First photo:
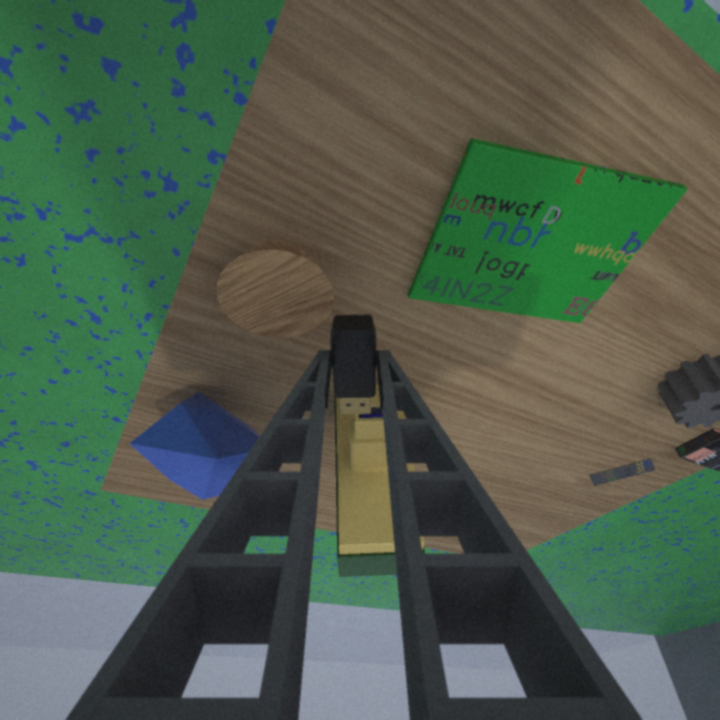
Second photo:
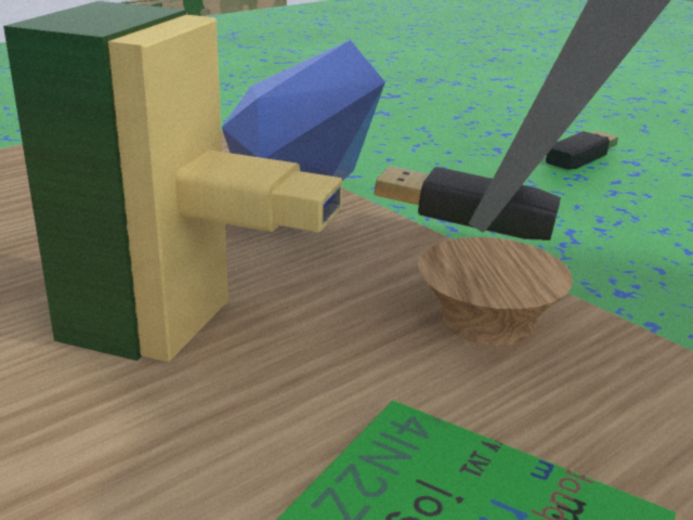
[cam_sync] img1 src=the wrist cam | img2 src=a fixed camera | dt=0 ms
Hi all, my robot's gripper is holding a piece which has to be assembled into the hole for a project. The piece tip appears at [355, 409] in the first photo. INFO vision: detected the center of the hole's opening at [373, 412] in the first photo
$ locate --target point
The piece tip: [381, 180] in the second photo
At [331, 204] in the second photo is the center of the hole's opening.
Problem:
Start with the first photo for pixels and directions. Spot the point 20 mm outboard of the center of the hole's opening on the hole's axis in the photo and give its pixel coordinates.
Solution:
[375, 382]

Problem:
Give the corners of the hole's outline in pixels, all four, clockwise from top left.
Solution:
[358, 408], [388, 407], [389, 417], [359, 418]

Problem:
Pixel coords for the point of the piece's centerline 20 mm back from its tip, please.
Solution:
[354, 374]

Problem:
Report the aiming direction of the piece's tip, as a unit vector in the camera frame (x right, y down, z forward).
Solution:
[0.02, 0.70, 0.71]

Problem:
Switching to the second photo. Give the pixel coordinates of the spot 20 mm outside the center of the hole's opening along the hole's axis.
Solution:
[406, 217]

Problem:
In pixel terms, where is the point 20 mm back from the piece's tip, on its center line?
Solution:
[456, 196]

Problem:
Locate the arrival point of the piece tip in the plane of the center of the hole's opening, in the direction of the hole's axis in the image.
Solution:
[342, 174]

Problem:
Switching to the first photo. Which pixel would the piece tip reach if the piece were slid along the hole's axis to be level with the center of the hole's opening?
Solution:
[355, 424]

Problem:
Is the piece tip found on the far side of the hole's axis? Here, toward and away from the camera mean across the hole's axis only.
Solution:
no

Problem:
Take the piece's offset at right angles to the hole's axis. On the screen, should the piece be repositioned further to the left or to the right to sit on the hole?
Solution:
It should be repositioned further to the right.

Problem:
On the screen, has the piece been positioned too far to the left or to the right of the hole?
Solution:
It has been positioned too far to the left.

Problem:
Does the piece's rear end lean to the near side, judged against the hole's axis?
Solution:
no

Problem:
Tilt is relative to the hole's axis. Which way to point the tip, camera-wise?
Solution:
Away from the camera.
